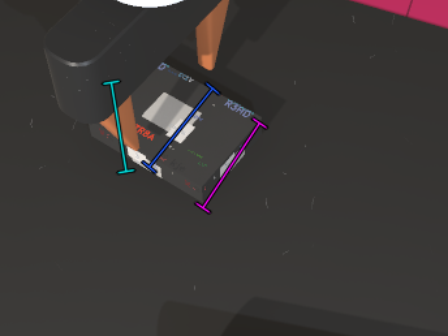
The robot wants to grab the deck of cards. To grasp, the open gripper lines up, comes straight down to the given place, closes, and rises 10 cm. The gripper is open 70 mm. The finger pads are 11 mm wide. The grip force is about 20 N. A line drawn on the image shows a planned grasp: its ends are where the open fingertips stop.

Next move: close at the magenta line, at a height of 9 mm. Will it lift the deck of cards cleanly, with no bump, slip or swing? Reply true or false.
false
